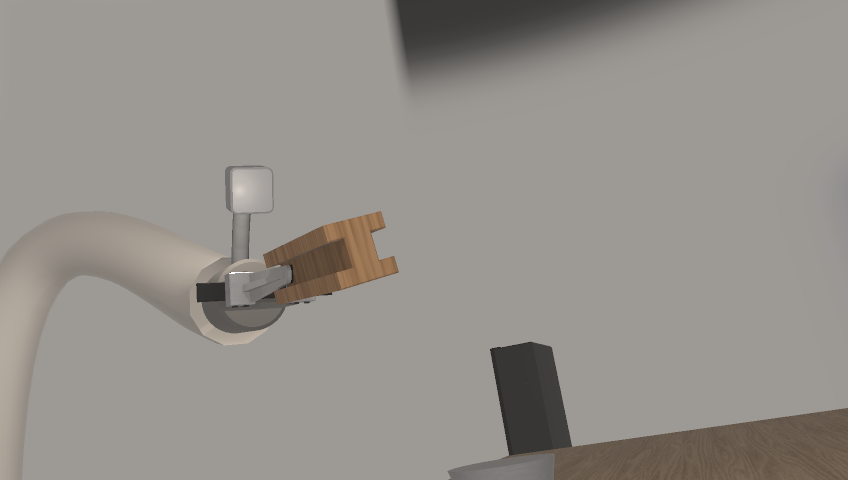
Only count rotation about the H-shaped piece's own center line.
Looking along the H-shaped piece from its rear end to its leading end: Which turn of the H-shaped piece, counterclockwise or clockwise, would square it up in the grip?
Counterclockwise
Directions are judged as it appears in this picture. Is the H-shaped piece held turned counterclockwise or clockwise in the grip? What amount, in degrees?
Counterclockwise, 13.3°
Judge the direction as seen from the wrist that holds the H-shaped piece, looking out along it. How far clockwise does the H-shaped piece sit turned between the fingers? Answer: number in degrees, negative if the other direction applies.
13.3
